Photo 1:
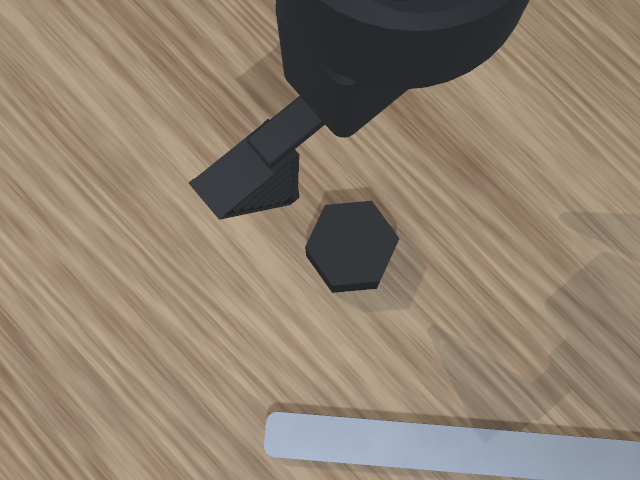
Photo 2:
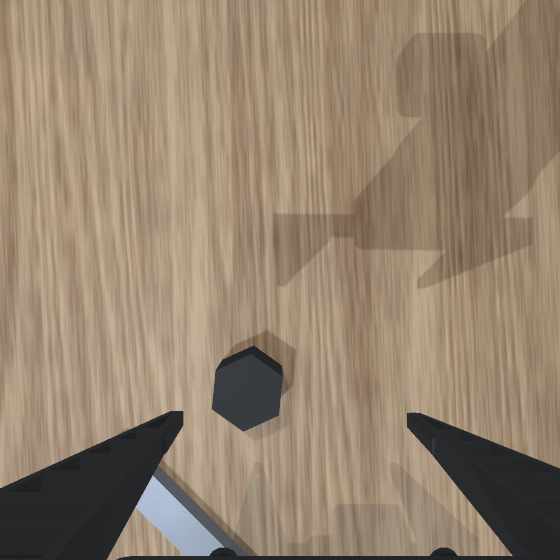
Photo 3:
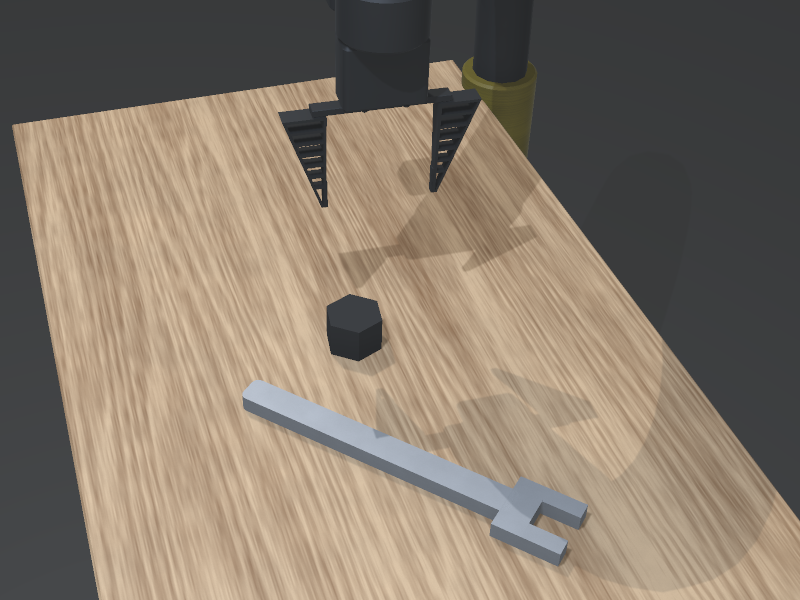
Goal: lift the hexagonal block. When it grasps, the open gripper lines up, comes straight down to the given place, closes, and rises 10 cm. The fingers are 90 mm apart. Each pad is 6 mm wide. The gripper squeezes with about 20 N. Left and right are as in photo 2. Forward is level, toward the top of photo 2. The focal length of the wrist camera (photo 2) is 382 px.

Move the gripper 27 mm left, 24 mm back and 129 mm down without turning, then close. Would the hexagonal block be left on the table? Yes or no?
No
